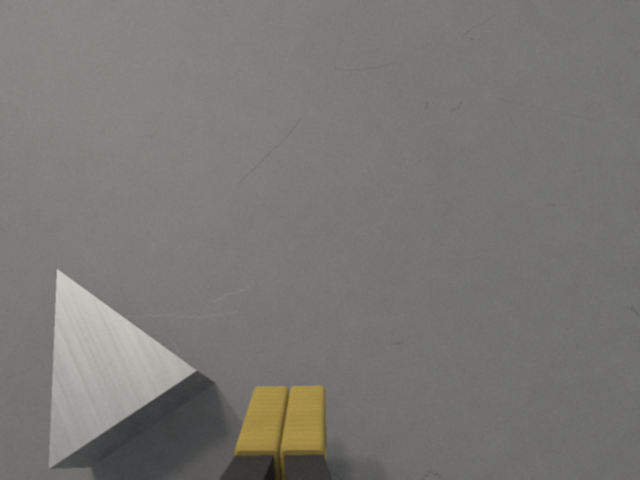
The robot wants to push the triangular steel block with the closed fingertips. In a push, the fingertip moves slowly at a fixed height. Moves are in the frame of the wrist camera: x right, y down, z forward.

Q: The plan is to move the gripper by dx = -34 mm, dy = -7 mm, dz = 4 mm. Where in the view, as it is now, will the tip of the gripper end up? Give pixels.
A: (151, 376)

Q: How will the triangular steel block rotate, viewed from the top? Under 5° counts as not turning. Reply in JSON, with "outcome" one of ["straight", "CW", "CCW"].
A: {"outcome": "CCW"}

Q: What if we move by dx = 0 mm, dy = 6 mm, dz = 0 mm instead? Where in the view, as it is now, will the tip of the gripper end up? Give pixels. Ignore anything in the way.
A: (290, 434)

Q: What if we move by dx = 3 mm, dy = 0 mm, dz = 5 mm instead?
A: (303, 402)

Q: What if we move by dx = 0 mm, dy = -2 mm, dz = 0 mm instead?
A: (290, 402)

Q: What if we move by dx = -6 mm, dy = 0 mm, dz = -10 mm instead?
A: (261, 428)
